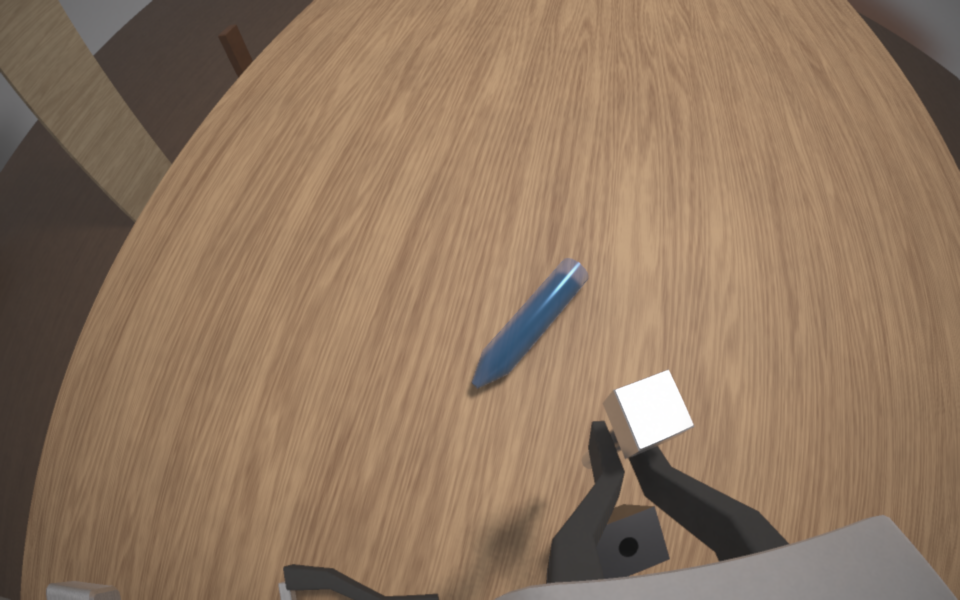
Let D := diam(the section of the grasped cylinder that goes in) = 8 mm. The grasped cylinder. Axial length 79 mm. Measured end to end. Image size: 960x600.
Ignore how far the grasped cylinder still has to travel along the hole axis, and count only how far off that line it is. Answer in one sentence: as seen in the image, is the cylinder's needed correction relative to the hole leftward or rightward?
Its needed correction is rightward.
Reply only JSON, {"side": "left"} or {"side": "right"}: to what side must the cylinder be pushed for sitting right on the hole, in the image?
{"side": "right"}
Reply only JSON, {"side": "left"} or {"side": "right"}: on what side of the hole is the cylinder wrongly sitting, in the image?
{"side": "left"}
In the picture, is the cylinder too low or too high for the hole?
It's too high in the picture.
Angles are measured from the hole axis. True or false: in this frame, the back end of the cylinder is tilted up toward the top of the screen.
True
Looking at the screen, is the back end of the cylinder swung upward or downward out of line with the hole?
upward
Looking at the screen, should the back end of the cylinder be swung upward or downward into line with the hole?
downward
